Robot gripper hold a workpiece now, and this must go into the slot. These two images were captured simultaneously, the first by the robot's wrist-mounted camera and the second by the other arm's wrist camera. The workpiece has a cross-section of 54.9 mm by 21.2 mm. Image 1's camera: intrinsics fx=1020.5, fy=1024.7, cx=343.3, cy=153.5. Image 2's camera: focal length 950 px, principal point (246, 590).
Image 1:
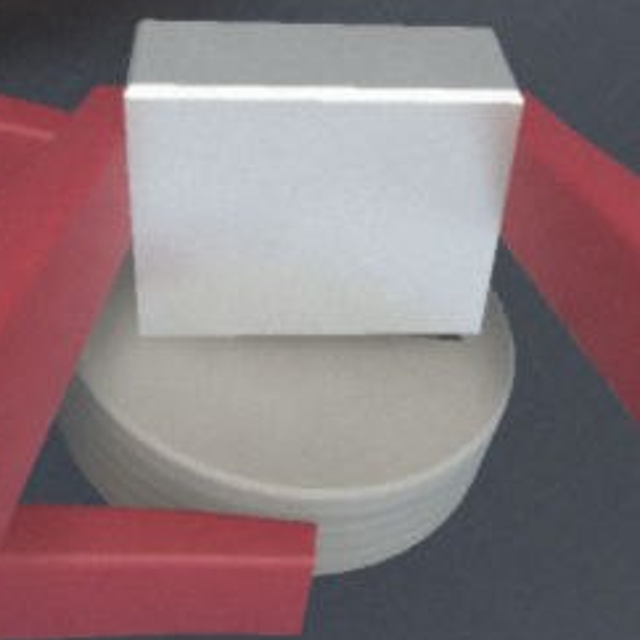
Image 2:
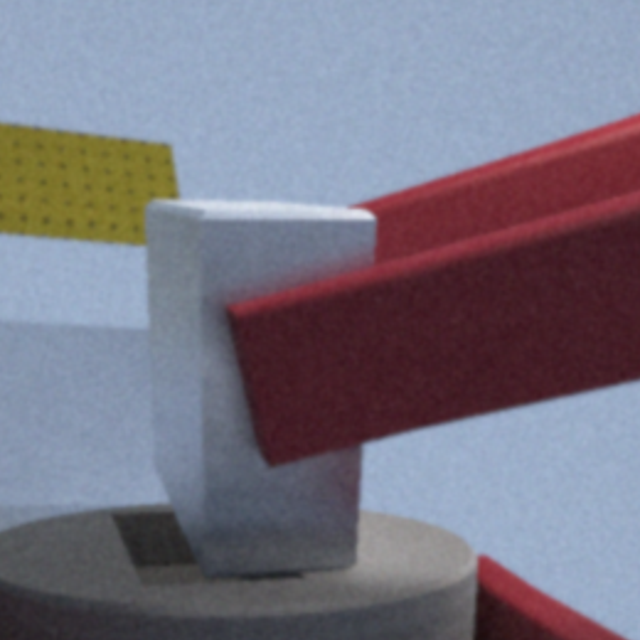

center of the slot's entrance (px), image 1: (302, 281)
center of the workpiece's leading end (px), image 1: (308, 294)
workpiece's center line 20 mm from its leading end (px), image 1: (314, 199)
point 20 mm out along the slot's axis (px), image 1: (325, 193)
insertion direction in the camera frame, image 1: [-0.21, 0.80, 0.56]
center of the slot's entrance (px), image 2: (192, 540)
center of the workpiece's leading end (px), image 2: (239, 513)
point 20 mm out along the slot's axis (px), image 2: (190, 414)
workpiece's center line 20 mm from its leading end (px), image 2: (240, 389)
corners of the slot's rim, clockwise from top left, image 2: (110, 513), (226, 509), (305, 577), (142, 586)
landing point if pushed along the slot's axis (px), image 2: (239, 538)
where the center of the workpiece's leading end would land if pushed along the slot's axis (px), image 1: (303, 311)
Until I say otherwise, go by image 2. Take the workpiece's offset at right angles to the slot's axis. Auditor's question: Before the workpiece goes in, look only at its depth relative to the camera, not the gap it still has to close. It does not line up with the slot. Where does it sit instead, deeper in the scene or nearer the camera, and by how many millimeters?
Deeper in the scene, 1.3 mm
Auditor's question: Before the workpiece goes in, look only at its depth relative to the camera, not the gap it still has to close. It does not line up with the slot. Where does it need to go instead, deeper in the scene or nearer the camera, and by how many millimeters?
Nearer the camera, 1.3 mm
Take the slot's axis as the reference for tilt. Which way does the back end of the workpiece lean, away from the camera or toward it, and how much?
Toward the camera, 8.5 degrees.
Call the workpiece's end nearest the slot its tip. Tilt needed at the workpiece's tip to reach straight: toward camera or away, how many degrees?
Toward, 8.5°
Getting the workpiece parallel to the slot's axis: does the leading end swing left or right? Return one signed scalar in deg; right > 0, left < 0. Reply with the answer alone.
0.3
